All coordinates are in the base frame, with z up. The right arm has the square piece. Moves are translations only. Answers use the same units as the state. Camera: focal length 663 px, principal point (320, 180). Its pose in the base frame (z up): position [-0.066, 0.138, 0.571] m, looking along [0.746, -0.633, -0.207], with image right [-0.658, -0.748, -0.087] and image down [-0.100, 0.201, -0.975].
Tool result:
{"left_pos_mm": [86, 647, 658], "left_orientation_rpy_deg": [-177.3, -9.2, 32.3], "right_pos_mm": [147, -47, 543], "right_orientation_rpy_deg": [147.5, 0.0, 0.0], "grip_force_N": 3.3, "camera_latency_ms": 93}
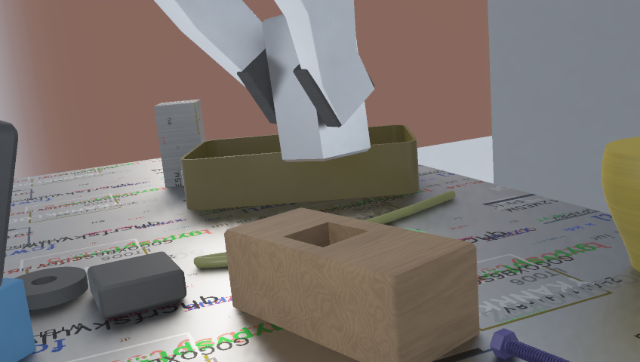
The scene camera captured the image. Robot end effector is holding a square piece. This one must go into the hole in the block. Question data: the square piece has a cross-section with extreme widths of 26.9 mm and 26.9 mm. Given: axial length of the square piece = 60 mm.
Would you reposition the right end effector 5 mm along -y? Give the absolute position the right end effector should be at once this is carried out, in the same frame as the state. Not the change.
[147, -52, 543]
